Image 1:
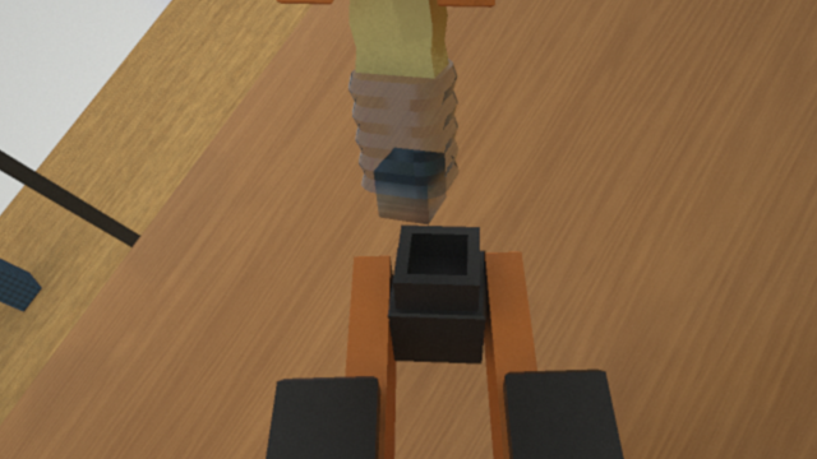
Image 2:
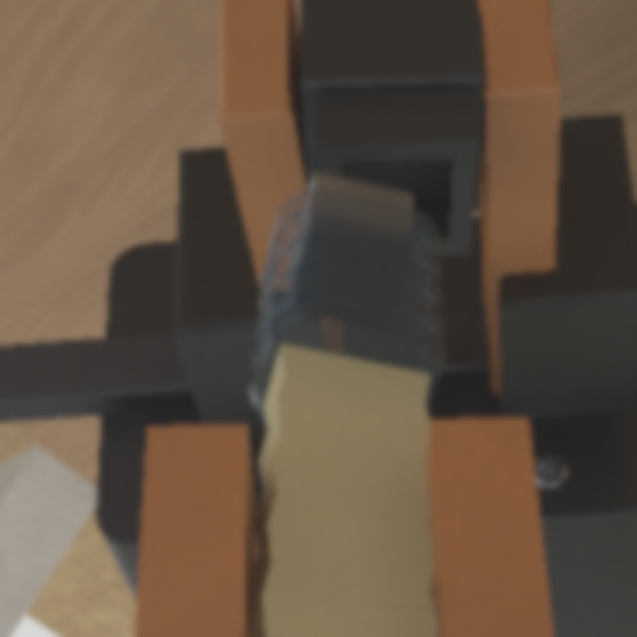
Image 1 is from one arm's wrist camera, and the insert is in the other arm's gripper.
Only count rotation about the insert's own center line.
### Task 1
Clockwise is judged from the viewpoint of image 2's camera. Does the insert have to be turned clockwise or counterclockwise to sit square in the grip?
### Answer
Counterclockwise
